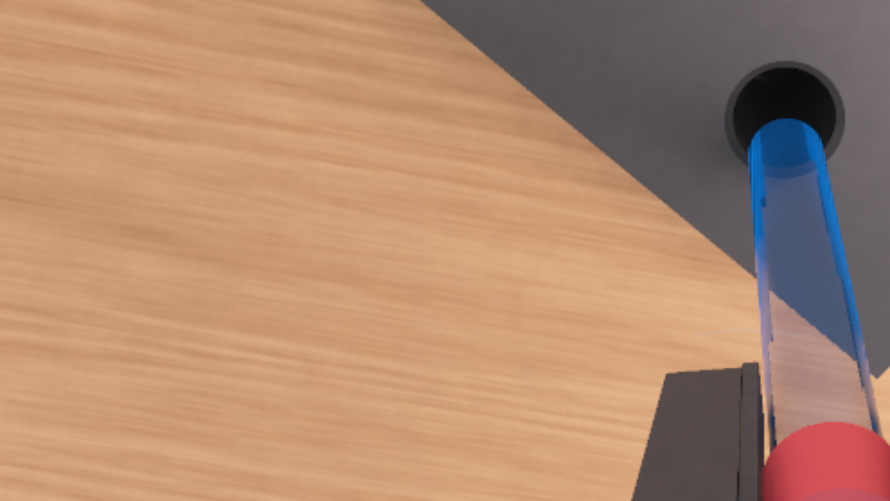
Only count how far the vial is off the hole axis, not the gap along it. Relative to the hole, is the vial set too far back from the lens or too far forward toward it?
Too far back from the lens, 3.5 mm.
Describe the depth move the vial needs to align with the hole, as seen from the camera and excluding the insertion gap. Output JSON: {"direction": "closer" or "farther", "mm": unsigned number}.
{"direction": "closer", "mm": 3.5}
